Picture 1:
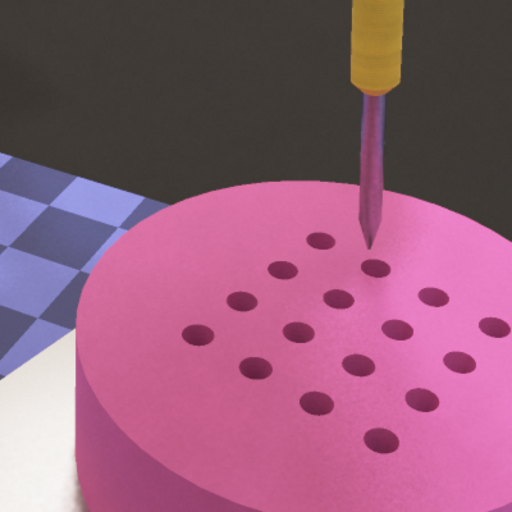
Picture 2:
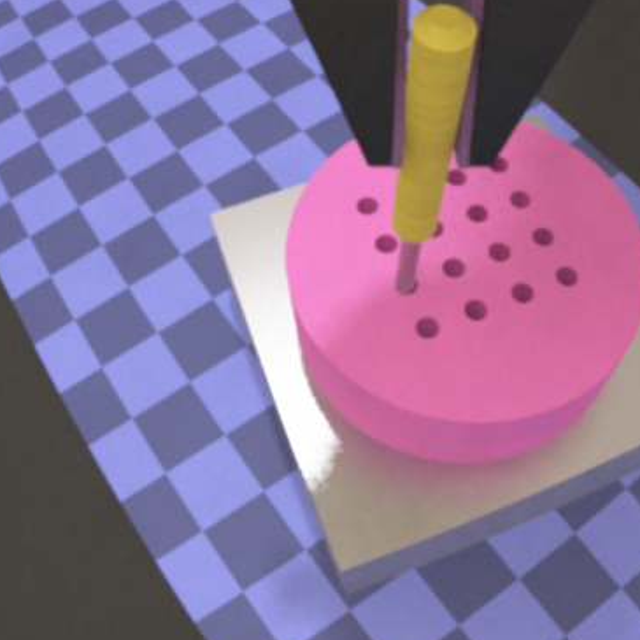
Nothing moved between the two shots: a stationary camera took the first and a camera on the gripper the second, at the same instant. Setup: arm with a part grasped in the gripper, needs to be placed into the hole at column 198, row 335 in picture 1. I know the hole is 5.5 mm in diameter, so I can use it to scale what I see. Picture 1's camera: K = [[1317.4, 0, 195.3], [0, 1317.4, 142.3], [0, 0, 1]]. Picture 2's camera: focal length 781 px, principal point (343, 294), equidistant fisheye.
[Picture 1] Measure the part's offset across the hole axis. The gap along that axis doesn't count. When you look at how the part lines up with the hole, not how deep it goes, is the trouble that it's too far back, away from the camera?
Yes

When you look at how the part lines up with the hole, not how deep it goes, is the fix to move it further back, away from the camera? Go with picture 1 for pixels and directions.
No

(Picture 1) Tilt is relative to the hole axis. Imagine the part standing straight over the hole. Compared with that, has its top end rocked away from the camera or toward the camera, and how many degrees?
Away from the camera, 4 degrees.

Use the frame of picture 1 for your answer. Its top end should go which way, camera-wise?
Toward the camera.

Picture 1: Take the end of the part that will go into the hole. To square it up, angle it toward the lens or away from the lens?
Away from the lens

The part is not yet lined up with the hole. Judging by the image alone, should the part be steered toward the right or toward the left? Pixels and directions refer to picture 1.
Toward the left

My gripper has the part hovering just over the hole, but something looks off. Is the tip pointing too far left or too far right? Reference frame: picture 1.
Too far right.
